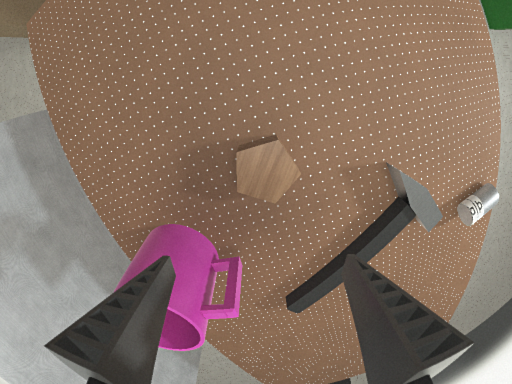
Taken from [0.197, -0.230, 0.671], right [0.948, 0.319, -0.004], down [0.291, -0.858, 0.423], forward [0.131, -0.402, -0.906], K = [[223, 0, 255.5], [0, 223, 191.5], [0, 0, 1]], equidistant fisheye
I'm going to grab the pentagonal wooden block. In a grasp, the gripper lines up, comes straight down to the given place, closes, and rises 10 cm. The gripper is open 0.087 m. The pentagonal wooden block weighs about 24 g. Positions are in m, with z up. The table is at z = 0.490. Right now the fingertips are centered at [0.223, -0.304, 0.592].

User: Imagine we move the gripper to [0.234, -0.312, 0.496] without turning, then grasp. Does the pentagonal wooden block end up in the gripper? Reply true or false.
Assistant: false

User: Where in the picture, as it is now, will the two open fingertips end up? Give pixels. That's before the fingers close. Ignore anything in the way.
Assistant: [217, 200] and [314, 199]

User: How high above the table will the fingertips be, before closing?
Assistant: 0.006 m

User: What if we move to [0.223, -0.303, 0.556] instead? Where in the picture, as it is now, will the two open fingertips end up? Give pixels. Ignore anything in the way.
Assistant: [190, 226] and [327, 225]

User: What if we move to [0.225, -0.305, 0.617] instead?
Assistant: [161, 305] and [360, 303]

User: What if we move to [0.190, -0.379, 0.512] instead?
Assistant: [158, 250] and [245, 254]

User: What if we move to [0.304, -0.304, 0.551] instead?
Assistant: [305, 254] and [404, 244]
